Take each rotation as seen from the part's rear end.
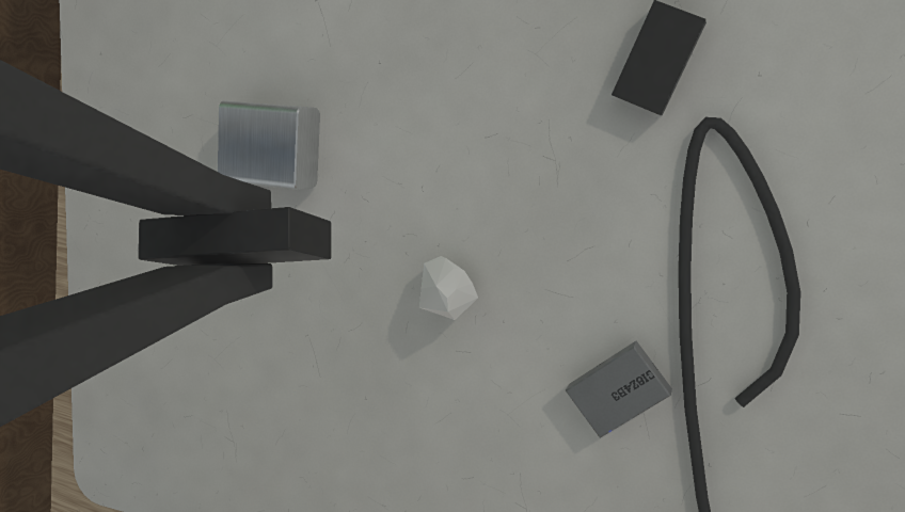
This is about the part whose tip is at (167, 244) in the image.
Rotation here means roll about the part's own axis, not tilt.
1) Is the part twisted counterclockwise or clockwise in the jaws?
clockwise

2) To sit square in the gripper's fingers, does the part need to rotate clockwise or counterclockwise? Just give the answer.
counterclockwise
